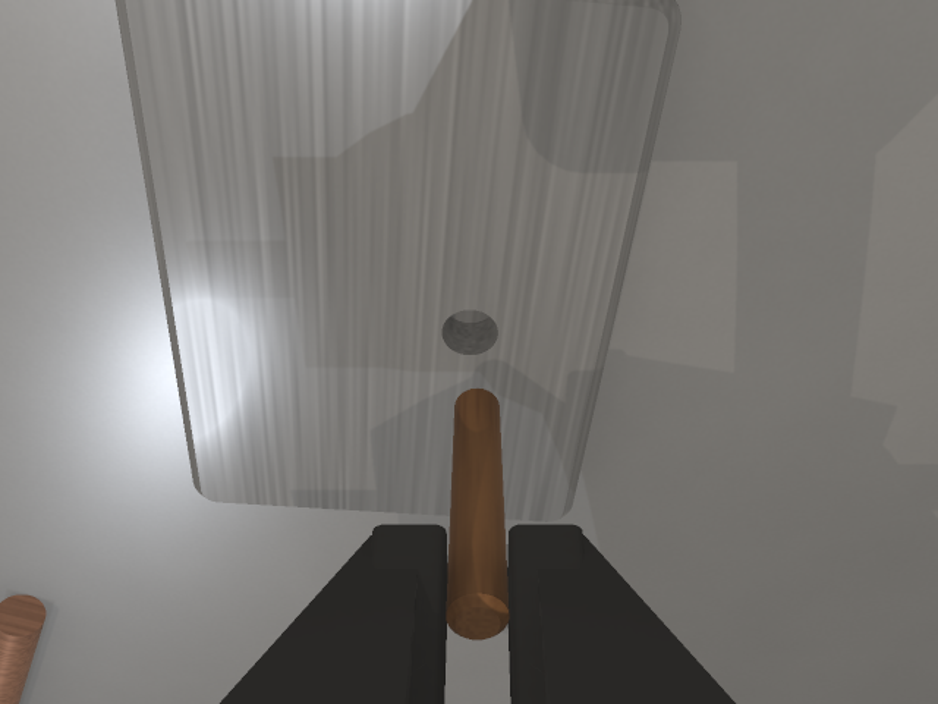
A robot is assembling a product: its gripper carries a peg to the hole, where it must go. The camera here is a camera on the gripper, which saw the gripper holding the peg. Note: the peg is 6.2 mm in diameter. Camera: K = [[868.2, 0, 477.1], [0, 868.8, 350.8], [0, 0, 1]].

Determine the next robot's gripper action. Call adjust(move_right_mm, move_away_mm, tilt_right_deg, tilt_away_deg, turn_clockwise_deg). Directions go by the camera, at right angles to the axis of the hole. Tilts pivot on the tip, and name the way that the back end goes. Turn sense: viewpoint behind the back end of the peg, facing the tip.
adjust(-1.1, -3.9, 0, 9, 0)
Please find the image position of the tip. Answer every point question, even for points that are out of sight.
(477, 404)
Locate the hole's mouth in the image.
(470, 333)
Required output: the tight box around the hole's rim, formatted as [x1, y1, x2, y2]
[441, 309, 498, 355]
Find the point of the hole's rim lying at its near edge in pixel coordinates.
(470, 309)
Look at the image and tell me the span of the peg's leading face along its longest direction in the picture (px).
32 px
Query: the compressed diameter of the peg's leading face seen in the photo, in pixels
27 px
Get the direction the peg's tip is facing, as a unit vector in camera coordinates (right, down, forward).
[0.00, -0.47, 0.88]
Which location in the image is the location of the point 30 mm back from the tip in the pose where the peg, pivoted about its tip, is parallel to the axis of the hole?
(476, 585)
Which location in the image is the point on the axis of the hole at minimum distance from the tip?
(469, 382)
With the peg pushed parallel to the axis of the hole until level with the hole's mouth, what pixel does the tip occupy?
(477, 354)
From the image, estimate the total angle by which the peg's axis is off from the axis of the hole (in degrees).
9.4°
